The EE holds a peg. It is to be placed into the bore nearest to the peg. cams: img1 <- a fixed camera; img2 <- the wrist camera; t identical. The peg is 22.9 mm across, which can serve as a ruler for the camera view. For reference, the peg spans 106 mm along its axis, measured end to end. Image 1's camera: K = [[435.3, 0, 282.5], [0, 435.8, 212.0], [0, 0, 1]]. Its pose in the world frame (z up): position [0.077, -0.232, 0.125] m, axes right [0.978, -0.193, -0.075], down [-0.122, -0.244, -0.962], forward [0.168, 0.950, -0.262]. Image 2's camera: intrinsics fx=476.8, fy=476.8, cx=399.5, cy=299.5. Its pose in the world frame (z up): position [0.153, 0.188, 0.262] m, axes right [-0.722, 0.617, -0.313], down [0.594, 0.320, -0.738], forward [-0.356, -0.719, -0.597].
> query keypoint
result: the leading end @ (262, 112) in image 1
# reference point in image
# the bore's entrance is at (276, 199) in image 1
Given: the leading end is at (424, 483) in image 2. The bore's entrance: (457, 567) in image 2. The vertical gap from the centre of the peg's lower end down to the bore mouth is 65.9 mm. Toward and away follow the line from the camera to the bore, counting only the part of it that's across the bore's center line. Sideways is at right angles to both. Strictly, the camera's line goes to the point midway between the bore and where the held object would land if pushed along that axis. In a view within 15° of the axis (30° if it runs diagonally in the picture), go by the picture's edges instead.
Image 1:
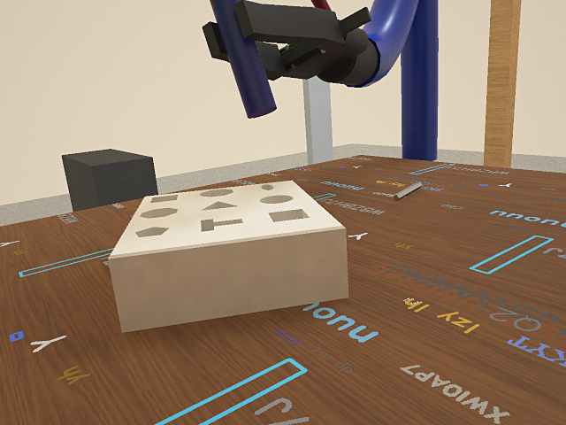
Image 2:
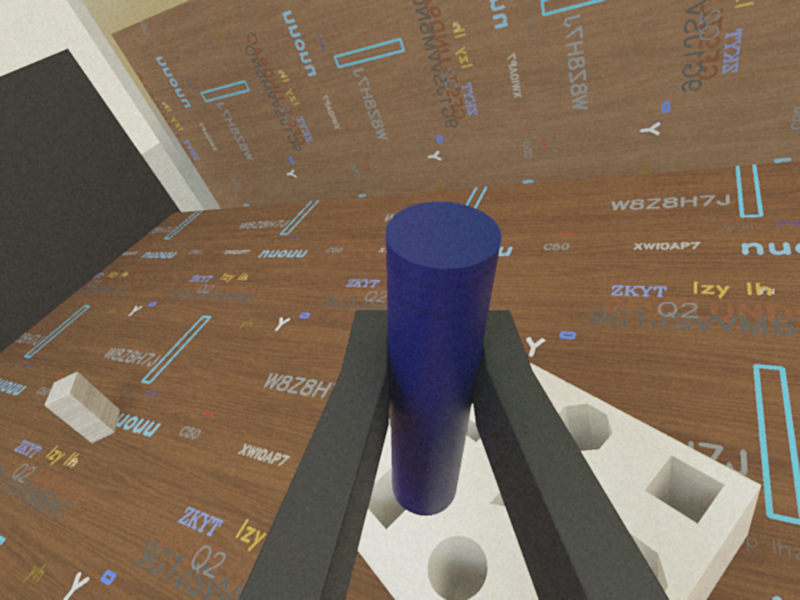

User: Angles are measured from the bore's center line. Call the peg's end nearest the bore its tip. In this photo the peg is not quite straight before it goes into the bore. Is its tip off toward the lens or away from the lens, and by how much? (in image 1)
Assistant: Toward the lens, 13°
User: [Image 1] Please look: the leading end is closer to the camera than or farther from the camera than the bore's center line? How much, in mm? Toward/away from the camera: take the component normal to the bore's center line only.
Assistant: farther, 0.8 mm
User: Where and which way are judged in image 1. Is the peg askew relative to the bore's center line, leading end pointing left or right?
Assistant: right
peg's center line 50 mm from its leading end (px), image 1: (241, 47)
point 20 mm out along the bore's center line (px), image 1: (274, 173)
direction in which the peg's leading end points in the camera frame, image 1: [0.31, 0.95, 0.04]
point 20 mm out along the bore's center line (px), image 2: (445, 547)
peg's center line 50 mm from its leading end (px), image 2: (430, 398)
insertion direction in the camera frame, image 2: [0.31, 0.74, 0.60]
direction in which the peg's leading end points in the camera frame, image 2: [0.00, 0.73, 0.68]
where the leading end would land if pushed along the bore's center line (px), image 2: (467, 560)
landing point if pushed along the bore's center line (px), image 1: (269, 199)
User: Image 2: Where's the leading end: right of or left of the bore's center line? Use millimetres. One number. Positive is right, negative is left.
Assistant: 5.2
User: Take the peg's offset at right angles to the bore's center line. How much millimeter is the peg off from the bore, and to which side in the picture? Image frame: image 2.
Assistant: 5.2 mm to the right
